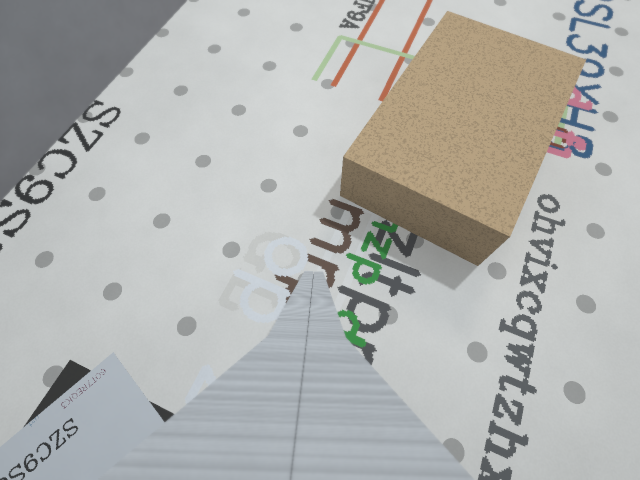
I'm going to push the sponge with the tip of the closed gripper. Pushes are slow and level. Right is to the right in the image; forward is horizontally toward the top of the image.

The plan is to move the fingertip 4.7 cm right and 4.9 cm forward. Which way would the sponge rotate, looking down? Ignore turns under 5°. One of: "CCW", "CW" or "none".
none

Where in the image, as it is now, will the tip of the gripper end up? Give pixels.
(414, 178)
